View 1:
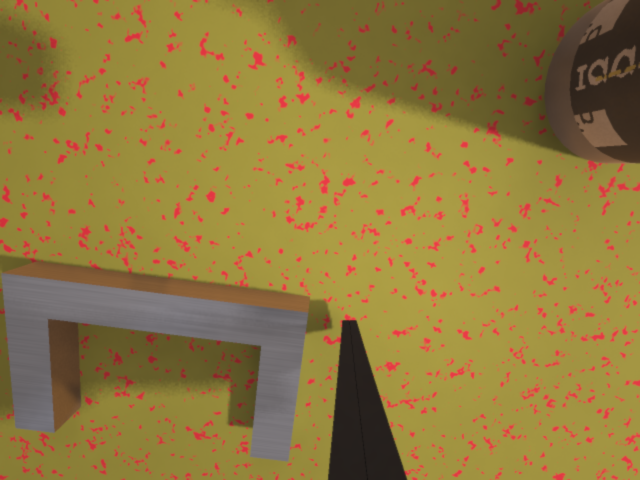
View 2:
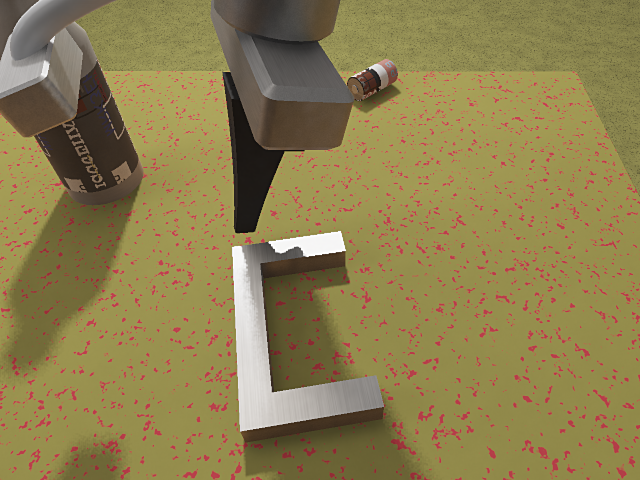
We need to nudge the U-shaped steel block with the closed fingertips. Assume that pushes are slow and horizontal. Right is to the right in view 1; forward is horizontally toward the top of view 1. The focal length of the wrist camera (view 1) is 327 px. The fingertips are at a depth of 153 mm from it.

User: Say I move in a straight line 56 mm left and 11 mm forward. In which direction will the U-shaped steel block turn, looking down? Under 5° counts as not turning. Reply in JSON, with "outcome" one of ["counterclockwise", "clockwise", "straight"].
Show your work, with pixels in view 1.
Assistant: The push goes from (348, 330) to (227, 307).
In view 1, it goes mostly left.
The center of mass is at (164, 341). Projected to the push's height, it's at (160, 345).
The push's line passes above the center of mass.
Pushing left, above the center of mass, turns it counterclockwise.
Answer: {"outcome": "counterclockwise"}
